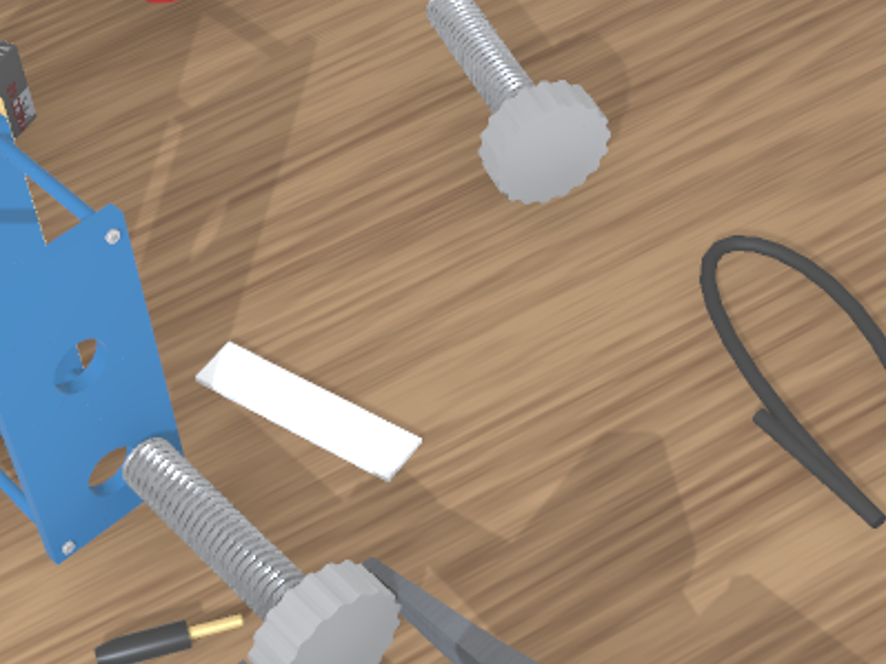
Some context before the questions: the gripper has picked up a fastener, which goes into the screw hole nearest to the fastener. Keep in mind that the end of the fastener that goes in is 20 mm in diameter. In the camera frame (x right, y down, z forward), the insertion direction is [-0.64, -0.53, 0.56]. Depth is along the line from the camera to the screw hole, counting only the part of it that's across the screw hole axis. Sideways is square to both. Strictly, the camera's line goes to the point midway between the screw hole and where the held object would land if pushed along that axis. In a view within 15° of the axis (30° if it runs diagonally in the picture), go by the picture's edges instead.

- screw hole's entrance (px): [113, 471]
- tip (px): [144, 460]
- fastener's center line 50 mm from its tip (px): [235, 550]
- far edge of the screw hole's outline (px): [126, 483]
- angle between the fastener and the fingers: 2 deg
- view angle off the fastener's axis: 54 deg
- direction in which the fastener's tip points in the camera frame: [-0.62, -0.54, 0.57]
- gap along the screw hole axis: 2.4 mm
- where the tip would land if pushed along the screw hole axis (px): [140, 456]
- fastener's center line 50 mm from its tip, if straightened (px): [239, 548]
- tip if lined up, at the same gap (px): [117, 476]
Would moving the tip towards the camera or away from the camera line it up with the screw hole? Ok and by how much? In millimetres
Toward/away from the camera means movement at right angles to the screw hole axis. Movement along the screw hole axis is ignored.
towards, 5.2 mm
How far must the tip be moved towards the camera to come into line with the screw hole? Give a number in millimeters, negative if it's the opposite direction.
5.2
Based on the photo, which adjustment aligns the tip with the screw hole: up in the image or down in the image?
down
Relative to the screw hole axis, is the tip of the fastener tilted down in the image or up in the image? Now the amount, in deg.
up, 1 deg
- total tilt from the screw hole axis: 2 deg
